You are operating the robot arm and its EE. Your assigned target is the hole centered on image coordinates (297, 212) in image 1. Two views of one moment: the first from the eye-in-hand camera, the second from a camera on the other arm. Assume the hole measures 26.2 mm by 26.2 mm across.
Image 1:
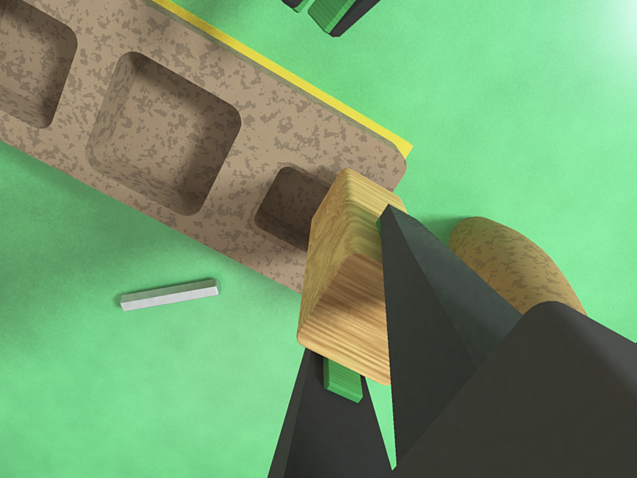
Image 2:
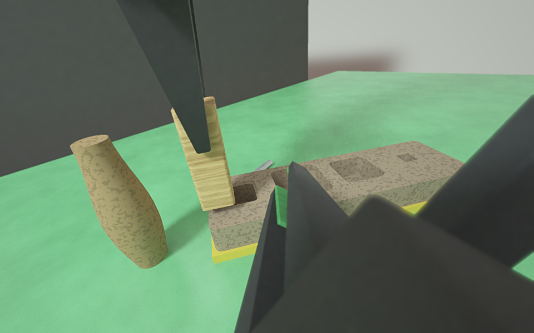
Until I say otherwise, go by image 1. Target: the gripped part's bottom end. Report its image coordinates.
(355, 211)

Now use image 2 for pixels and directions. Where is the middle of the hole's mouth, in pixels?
(239, 192)

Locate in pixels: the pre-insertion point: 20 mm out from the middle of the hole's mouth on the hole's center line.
(235, 172)

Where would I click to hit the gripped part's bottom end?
(218, 198)

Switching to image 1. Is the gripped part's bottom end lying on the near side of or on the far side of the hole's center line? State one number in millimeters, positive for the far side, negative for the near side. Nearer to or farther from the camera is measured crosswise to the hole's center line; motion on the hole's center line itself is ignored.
-4.0

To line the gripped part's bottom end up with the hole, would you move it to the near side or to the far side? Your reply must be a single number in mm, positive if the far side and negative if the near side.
4.0

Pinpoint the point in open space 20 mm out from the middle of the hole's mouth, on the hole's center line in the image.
(293, 231)

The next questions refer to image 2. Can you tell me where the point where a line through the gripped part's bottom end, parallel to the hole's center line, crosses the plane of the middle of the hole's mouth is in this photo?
(220, 206)

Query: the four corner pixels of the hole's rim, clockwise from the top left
(223, 186), (252, 181), (257, 198), (224, 205)

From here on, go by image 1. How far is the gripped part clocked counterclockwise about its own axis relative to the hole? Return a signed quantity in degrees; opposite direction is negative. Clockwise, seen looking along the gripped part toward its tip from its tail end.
0

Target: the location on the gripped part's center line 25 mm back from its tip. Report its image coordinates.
(359, 237)

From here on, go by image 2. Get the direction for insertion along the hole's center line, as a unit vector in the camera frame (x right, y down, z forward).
[0.09, 0.86, 0.51]

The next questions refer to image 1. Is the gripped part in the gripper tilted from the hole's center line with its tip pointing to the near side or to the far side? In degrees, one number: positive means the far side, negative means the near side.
0

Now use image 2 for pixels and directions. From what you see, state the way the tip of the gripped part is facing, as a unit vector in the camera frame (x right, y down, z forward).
[0.09, 0.86, 0.51]

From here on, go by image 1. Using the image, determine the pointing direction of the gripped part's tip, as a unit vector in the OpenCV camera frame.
[0.03, -0.36, 0.93]

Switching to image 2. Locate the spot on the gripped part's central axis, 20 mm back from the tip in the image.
(212, 176)

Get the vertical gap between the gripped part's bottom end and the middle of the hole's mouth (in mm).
8.0 mm

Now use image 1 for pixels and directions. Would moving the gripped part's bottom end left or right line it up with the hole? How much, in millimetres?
left, 20.5 mm

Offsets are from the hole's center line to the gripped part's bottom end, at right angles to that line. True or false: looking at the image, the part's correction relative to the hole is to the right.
False

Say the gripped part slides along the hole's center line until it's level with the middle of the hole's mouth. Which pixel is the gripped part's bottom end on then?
(354, 204)
